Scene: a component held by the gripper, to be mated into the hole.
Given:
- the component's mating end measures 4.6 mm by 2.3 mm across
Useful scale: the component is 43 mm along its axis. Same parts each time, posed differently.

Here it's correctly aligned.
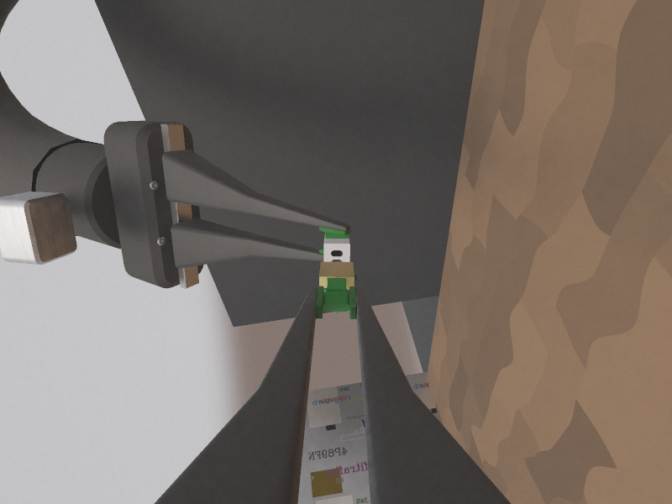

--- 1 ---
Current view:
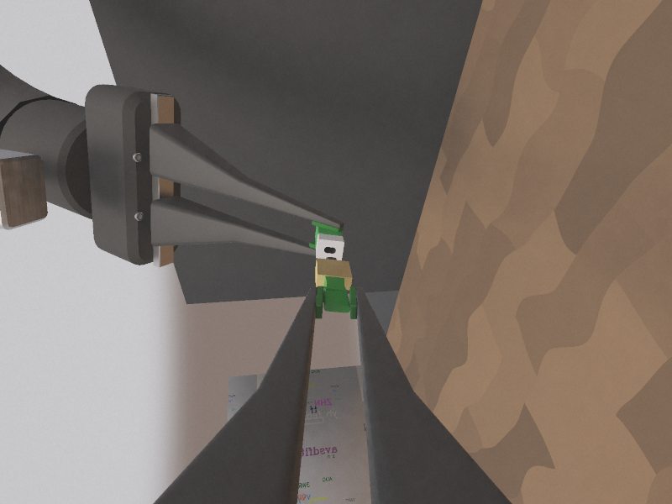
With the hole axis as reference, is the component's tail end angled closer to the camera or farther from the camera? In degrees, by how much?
0°
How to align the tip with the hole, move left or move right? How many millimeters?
0.0 mm
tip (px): [331, 259]
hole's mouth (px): [330, 250]
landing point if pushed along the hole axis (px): [330, 249]

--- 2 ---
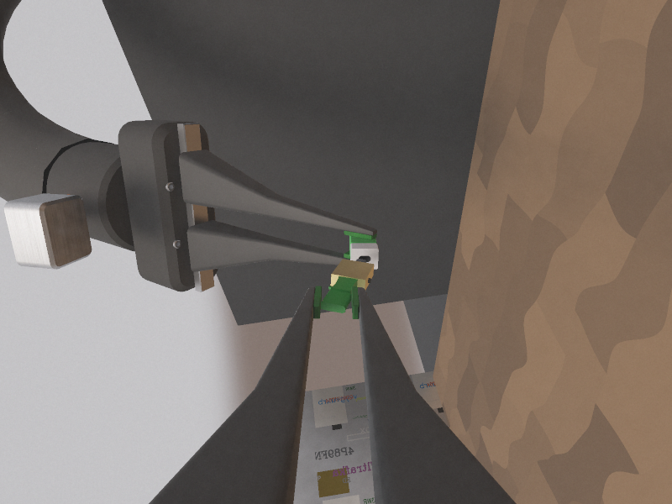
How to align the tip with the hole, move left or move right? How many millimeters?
right, 1.5 mm
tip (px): [361, 261]
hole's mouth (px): [364, 258]
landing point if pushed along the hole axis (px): [360, 257]

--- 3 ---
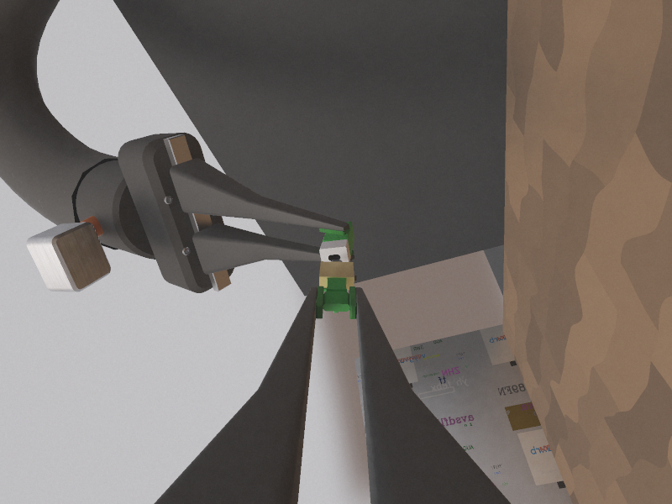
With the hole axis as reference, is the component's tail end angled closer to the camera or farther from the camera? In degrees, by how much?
closer, 8°
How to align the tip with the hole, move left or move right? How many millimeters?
left, 1.5 mm
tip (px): [336, 262]
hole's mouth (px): [334, 257]
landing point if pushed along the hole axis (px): [337, 258]

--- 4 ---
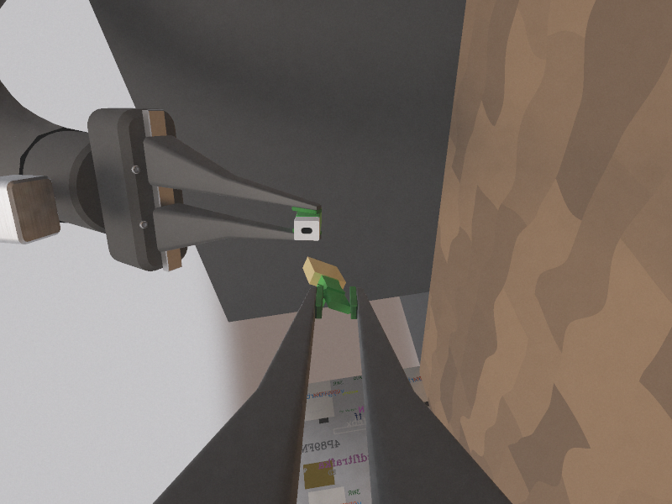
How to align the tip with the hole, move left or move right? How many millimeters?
left, 6.9 mm
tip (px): [316, 261]
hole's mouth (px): [306, 230]
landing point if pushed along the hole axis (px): [319, 245]
